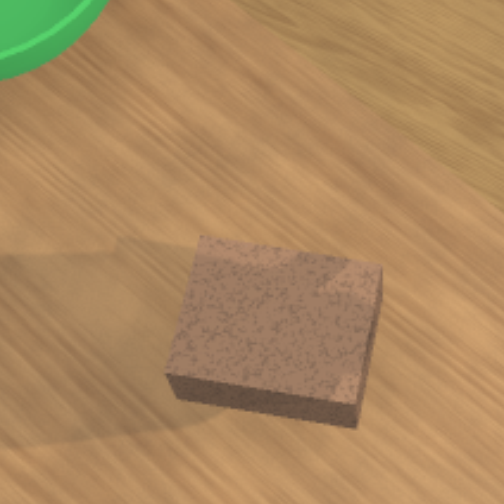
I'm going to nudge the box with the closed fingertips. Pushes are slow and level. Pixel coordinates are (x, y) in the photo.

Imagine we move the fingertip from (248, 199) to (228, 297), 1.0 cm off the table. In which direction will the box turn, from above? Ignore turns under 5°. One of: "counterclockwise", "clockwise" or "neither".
counterclockwise
